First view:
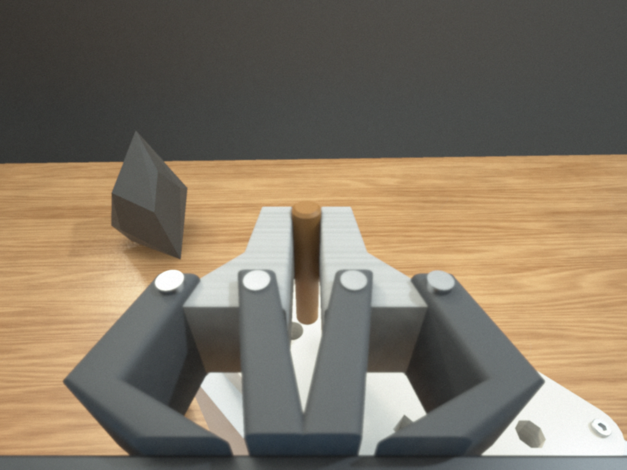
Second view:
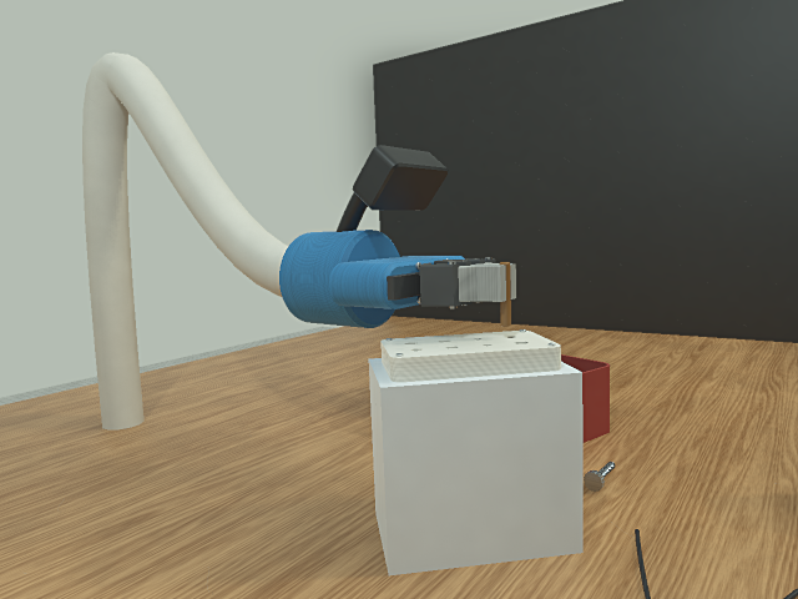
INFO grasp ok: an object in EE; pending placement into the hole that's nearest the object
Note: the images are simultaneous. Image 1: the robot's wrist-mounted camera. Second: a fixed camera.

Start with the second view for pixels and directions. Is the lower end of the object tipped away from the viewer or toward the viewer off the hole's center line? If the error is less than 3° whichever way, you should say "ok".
ok
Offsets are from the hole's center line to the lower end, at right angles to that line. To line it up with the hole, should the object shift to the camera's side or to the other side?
the other side
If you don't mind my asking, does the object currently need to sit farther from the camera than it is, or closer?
farther
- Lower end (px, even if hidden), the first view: (307, 317)
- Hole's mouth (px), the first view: (292, 330)
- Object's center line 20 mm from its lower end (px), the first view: (306, 270)
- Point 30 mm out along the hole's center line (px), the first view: (289, 262)
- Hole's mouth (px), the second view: (510, 337)
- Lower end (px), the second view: (505, 326)
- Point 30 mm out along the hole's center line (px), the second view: (509, 290)
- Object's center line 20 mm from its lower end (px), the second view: (505, 294)
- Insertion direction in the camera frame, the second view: [0.04, 0.99, 0.12]
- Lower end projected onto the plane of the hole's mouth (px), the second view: (506, 338)
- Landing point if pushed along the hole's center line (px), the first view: (307, 332)
